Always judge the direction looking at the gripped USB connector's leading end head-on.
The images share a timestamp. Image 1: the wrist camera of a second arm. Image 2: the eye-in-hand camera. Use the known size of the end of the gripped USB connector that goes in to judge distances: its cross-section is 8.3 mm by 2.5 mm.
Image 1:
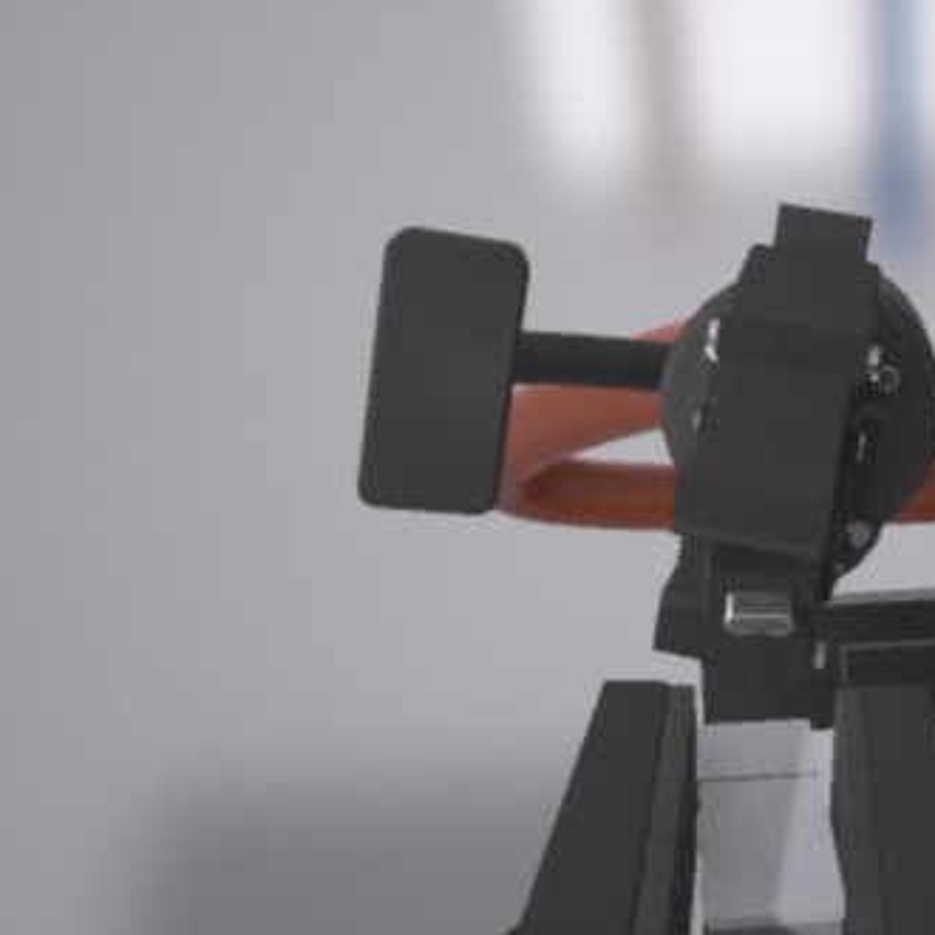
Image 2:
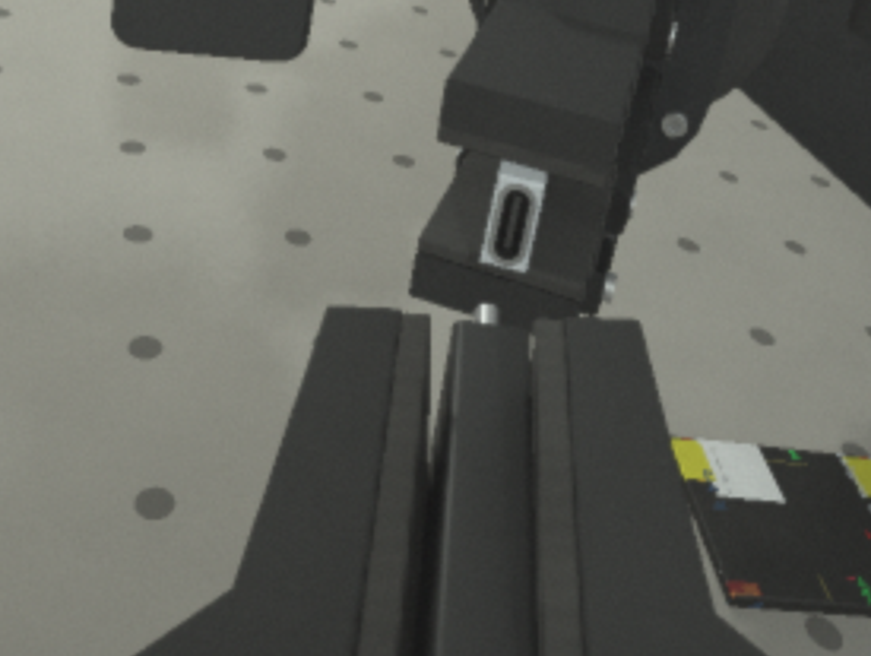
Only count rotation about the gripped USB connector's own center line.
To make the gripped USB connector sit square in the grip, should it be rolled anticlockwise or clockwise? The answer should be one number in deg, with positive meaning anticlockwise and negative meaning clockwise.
-7.1
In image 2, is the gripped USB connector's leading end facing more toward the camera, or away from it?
away
